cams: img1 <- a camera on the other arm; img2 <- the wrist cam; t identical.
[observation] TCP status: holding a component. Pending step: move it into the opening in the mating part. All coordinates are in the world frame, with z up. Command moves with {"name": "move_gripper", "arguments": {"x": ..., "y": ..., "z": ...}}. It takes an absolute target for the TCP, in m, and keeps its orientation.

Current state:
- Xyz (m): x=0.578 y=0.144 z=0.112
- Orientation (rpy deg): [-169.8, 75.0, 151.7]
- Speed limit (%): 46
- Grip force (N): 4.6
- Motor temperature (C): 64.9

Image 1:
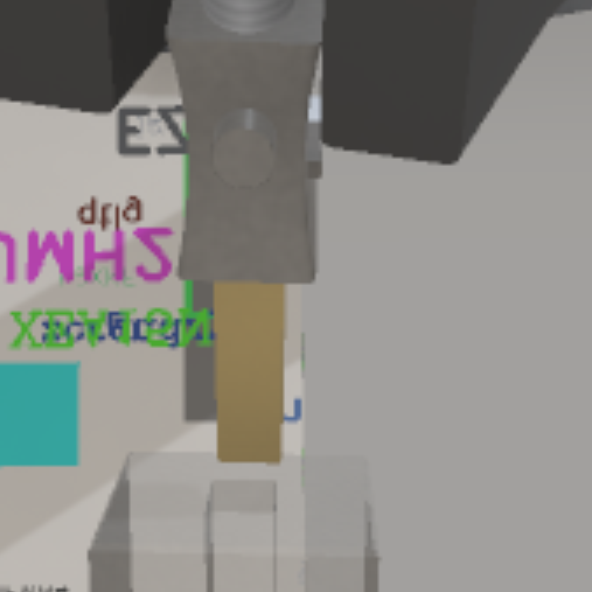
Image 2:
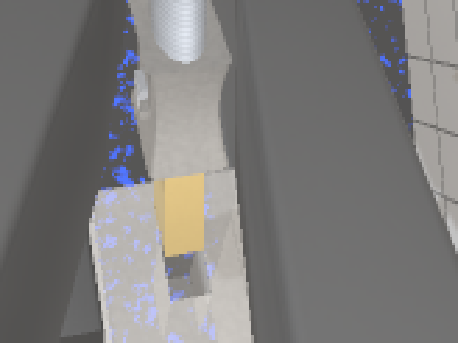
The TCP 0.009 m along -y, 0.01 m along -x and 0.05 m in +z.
{"name": "move_gripper", "arguments": {"x": 0.568, "y": 0.135, "z": 0.162}}
